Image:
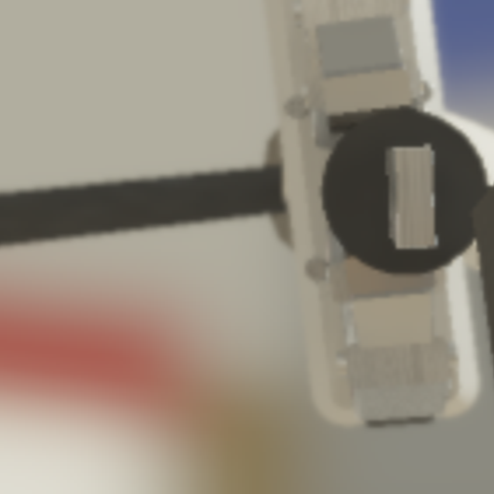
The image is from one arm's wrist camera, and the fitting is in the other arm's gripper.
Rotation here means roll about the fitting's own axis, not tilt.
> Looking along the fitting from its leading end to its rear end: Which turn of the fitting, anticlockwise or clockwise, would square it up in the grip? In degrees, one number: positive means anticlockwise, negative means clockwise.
5
